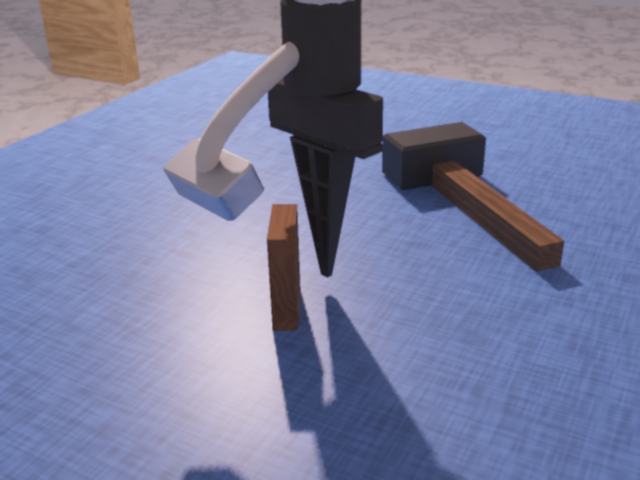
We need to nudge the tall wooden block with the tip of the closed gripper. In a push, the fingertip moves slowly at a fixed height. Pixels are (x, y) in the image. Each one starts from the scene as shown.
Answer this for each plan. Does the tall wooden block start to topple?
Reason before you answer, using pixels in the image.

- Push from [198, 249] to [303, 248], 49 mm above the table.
Center of mass: [284, 266]
The push is 49 mm up, and the edge of the base is 9 mm past the center of mass.
Tipping takes table friction over about 0.2, and most tables have more.
Answer: Yes.

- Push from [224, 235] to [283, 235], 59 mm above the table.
Center of mass: [284, 266]
The push is 59 mm up, and the edge of the base is 9 mm past the center of mass.
Tipping takes table friction over about 0.2, and most tables have more.
Answer: Yes.

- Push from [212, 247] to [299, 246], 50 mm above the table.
Center of mass: [284, 266]
The push is 50 mm up, and the edge of the base is 9 mm past the center of mass.
Tipping takes table friction over about 0.2, and most tables have more.
Answer: Yes.
